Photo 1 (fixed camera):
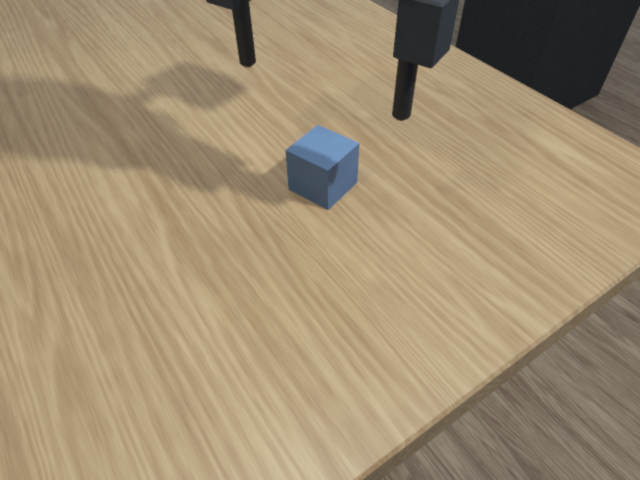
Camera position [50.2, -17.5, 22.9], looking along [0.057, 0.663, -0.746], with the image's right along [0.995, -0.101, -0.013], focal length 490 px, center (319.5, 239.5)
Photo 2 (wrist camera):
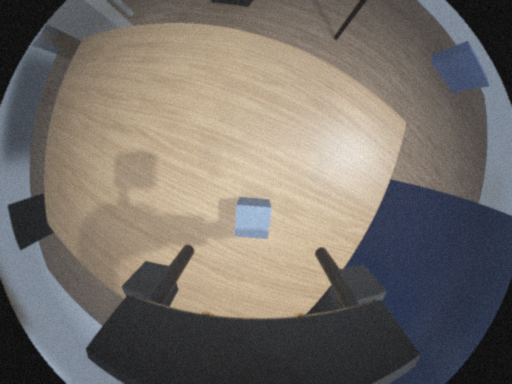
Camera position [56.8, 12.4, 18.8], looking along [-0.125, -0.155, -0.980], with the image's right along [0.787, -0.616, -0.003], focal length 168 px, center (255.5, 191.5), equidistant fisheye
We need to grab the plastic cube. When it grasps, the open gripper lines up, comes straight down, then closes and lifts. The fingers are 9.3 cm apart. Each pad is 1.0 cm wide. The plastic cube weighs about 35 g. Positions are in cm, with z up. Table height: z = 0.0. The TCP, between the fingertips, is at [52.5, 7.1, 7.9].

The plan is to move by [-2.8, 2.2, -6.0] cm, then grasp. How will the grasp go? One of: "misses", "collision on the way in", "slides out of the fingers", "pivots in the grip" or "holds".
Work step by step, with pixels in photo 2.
Open fingertips: [184, 220] and [265, 224]
Their height above the table: 1.9 cm
Way in: a finger hits the plastic cube at [269, 227].
Answer: collision on the way in

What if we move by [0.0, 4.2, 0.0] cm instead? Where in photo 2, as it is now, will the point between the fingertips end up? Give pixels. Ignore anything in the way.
[217, 211]

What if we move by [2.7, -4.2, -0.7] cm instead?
[309, 262]
